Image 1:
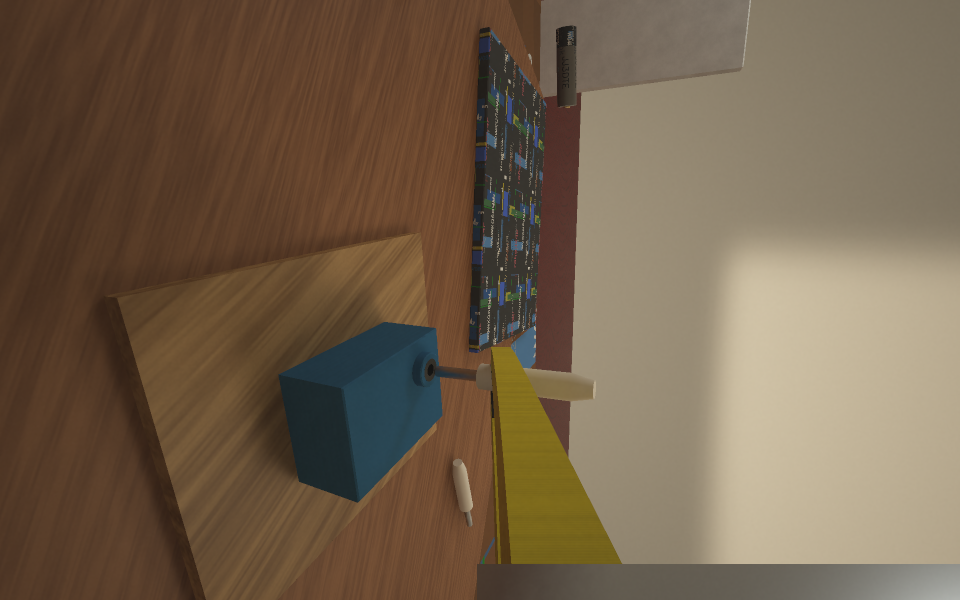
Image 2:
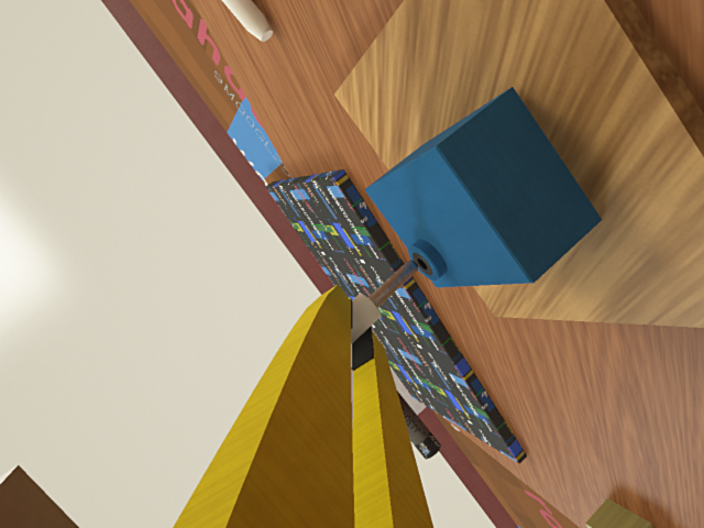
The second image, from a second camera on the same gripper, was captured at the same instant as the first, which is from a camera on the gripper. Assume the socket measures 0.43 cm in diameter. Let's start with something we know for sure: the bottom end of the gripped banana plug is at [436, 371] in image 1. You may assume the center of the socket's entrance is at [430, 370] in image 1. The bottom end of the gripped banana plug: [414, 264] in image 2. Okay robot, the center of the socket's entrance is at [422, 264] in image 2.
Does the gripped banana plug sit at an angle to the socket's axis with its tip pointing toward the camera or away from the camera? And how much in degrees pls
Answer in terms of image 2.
toward, 1 degree

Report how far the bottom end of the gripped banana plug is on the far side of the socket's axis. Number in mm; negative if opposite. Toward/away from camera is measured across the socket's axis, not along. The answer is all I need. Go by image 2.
1.7

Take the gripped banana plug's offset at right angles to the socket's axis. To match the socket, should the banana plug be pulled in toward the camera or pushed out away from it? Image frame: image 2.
Pulled in

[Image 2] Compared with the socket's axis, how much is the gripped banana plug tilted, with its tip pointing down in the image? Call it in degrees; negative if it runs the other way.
-3

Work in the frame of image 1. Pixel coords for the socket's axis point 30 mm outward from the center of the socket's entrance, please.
[508, 383]

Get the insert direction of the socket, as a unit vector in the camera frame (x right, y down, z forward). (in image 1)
[-0.91, -0.08, 0.41]

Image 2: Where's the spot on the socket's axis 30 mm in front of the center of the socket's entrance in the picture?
[343, 330]

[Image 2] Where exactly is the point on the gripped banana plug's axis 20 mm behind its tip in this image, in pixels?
[365, 309]

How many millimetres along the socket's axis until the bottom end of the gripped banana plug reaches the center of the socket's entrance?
1.2 mm

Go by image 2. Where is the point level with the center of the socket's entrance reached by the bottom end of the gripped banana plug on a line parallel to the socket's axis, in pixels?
[417, 261]

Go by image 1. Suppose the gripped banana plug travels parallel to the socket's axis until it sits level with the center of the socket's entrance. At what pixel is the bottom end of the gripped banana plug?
[433, 370]

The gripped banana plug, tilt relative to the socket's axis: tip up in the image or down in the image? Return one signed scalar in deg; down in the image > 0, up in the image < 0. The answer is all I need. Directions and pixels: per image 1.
3

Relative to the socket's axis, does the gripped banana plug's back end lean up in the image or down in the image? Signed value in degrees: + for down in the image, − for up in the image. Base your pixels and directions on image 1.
-3

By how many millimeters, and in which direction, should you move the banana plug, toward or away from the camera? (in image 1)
2.2 mm toward the camera
